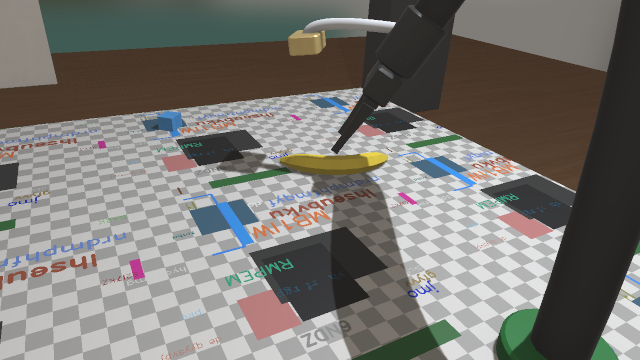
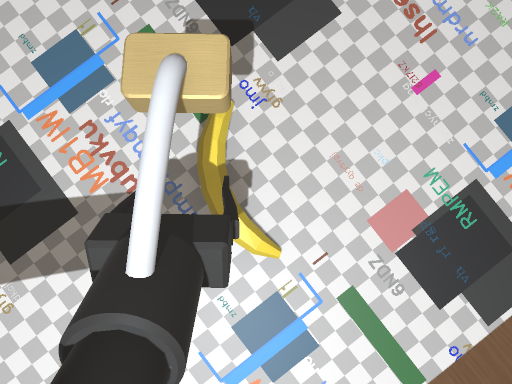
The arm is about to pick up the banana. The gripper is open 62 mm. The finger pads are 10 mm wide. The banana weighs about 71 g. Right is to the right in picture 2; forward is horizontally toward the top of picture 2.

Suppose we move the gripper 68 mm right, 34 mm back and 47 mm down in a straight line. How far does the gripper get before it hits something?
About 66 mm
